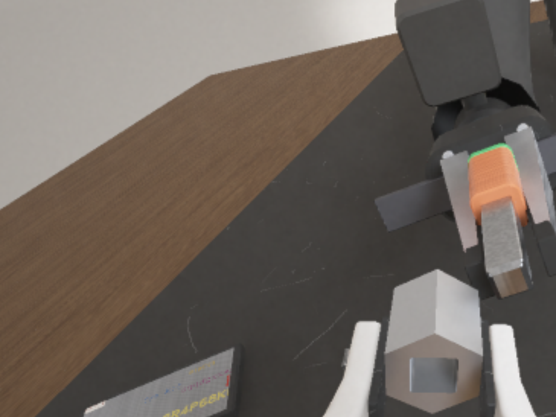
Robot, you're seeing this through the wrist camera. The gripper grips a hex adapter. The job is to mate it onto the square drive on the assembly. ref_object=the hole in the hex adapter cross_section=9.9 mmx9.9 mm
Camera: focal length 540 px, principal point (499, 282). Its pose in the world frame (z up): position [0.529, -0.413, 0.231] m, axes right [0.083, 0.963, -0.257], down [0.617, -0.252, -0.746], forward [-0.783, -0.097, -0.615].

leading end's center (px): (436, 307)
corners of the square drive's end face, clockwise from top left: (489, 275), (521, 264), (531, 290), (500, 300)
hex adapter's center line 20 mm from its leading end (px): (434, 364)
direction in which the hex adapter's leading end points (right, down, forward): [-0.08, -0.56, 0.82]
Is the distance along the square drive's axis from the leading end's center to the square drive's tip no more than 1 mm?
yes
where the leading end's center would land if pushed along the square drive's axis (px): (436, 307)
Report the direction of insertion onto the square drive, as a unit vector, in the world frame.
[-1.00, 0.00, -0.07]
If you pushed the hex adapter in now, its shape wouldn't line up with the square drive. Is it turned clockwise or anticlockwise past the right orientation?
It's turned clockwise past it.
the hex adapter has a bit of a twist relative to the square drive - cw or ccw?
cw
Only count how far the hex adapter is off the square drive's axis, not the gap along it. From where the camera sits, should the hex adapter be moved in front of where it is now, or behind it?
in front
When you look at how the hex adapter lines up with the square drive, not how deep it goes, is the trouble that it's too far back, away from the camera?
Yes
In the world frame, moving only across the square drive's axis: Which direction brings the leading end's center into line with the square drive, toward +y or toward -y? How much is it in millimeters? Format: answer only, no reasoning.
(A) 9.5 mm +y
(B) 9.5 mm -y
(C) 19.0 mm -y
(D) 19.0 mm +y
D
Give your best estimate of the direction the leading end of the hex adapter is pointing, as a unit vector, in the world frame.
[-1.00, -0.01, -0.07]
